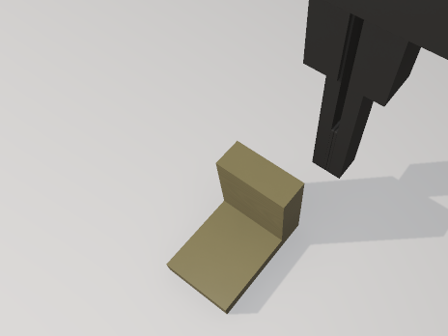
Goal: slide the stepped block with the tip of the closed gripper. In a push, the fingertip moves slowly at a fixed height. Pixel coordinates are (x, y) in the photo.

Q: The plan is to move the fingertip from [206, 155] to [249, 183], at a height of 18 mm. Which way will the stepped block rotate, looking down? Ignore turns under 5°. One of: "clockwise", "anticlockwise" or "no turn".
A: clockwise
